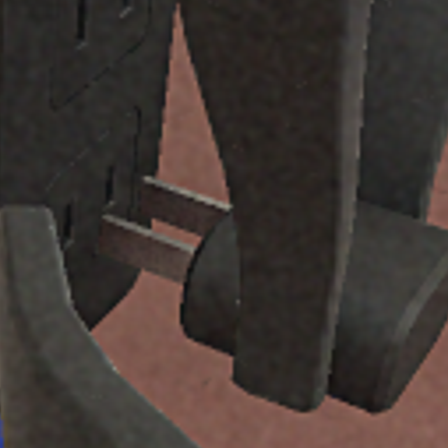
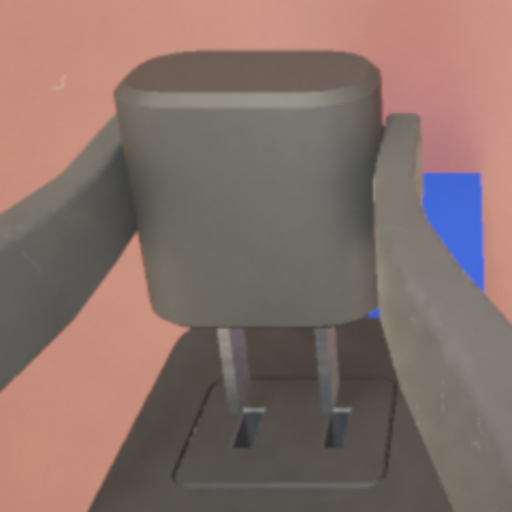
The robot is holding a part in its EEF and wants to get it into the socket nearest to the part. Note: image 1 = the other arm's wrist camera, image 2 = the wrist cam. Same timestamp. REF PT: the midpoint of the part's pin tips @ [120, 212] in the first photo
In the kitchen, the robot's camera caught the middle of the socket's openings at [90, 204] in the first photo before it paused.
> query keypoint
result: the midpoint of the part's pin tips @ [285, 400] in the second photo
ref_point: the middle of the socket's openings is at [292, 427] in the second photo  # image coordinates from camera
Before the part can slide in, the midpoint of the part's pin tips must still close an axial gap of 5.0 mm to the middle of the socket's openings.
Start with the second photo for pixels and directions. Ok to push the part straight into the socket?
Yes. It's lined up and straight, so push it straight in.
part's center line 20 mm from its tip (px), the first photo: [240, 257]
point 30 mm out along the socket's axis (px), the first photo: [270, 270]
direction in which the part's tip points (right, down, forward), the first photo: [-0.81, -0.36, 0.47]
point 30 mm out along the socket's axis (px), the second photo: [272, 242]
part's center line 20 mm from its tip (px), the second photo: [272, 276]
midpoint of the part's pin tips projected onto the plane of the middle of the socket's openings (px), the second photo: [288, 428]
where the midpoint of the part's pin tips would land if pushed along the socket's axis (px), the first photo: [92, 202]
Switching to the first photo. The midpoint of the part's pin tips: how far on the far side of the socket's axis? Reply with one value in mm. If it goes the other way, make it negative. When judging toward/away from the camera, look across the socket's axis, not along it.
0.2
